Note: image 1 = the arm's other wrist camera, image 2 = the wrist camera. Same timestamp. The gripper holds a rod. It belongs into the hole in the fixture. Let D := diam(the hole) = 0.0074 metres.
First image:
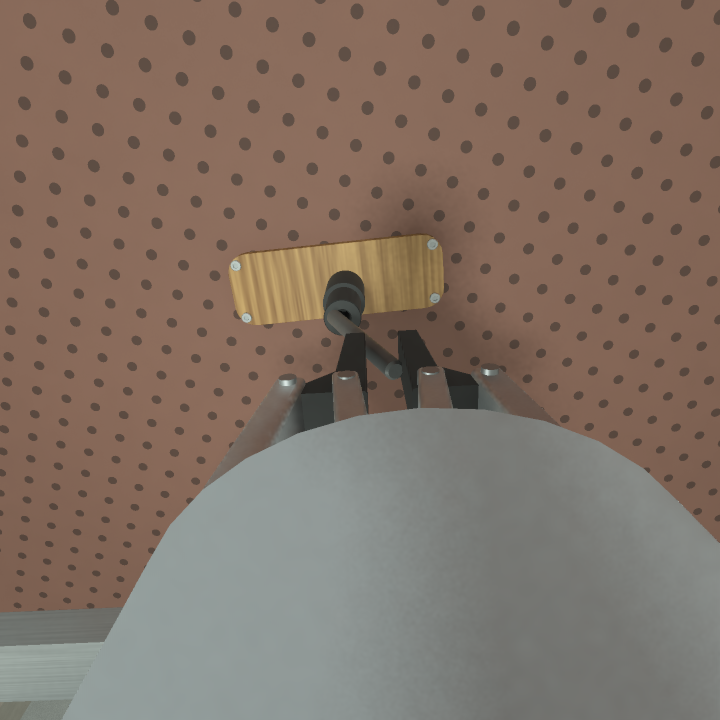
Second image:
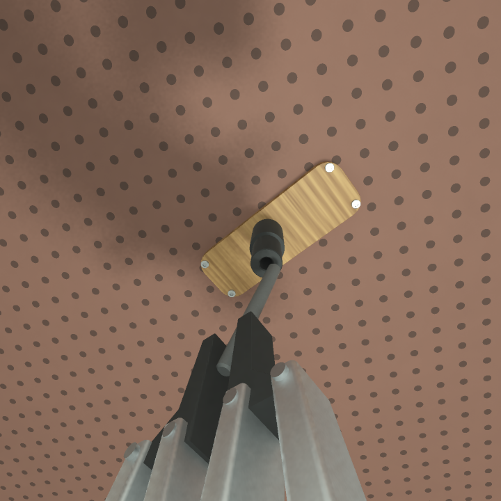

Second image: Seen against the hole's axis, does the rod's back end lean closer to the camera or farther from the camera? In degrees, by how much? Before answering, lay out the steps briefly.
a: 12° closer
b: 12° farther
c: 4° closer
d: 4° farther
Tip at [274, 268]
50 mm back along its center line: [240, 338]
If it were straight, that would be at [276, 321]
The difference has a component of 22.3 px farther from the camera
At about 2.23 px/mm, that's 22.3 / 2.23 = 10.0 mm
Its back end leans asin(10.0 / 50) = 12° that way, so its tip points closer to the camera
=> b
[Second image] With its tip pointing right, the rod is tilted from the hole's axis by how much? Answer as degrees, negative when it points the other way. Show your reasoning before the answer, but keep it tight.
Tip at [274, 268]
50 mm back along its center line: [240, 338]
If it were straight, that would be at [276, 321]
The difference has a component of 36.6 px left
At about 2.61 px/mm, that's 36.6 / 2.61 = 14.0 mm
Its back end leans asin(14.0 / 50) = 16° that way, so its tip points right
=> +16
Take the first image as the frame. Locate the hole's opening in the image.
[342, 318]
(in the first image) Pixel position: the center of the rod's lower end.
[333, 316]
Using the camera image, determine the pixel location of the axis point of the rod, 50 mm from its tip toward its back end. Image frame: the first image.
[376, 354]
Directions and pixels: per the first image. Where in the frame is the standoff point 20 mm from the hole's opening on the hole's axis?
[340, 332]
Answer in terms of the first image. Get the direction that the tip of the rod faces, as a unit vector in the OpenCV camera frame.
[-0.35, -0.34, 0.87]
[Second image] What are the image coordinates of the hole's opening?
[266, 263]
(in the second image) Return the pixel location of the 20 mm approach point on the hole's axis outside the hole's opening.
[265, 280]
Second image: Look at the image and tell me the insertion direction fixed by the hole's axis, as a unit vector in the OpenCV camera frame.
[0.06, -0.35, 0.94]
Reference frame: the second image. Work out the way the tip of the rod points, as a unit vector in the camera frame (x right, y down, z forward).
[0.33, -0.51, 0.79]
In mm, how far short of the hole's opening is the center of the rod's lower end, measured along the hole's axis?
5.4 mm
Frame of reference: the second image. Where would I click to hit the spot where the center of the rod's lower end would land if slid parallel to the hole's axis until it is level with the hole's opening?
[274, 264]
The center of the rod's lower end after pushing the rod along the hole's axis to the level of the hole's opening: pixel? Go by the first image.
[334, 313]
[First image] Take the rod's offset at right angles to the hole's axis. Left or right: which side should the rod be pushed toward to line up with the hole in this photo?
right
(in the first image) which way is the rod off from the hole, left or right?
left
